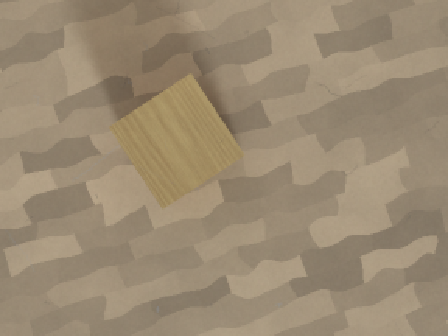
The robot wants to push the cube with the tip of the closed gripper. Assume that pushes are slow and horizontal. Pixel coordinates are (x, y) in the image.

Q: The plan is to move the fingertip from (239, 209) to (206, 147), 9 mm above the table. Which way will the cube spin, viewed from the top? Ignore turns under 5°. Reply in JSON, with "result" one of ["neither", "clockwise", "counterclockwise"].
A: {"result": "counterclockwise"}
